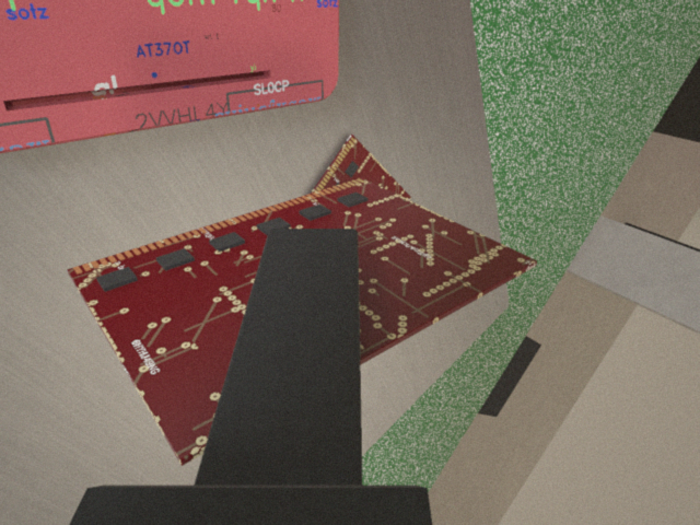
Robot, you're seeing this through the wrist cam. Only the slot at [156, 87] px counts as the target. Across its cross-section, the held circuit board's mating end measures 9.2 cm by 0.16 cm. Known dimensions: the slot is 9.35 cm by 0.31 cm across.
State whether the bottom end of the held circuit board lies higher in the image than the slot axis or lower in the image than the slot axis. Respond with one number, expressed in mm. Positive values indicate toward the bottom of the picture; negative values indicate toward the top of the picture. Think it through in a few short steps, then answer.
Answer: Leading end at (238, 218), slot at (156, 87)
Gap along the axis ≈ 65.5 mm
Pushed straight in, it lands at (155, 156)
Its miss has a component of 67.3 px toward the bottom of the picture
Scale that way ≈ 2.78 px/mm
Offset = 67.3 / 2.78 = 24.2 mm
Final answer: 24.2
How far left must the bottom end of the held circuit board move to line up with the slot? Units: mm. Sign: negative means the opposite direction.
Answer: -5.3
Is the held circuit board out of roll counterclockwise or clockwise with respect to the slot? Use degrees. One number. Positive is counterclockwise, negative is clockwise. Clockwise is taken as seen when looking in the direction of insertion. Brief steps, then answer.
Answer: Across its leading end, its midline runs from (77, 268) to (355, 181)
Matched to the slot, that would run from (76, 264) to (355, 184)
So it's rolled about 1° counterclockwise
Final answer: 1
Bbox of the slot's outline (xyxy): [6, 70, 268, 110]
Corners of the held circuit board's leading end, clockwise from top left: (76, 265), (355, 179), (355, 183), (78, 271)
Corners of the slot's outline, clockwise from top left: (6, 100), (268, 70), (268, 78), (9, 110)
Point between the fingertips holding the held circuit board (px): (315, 269)
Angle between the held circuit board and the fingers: 39°
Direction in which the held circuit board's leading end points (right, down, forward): [-0.62, -0.42, 0.66]
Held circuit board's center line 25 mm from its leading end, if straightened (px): (284, 252)
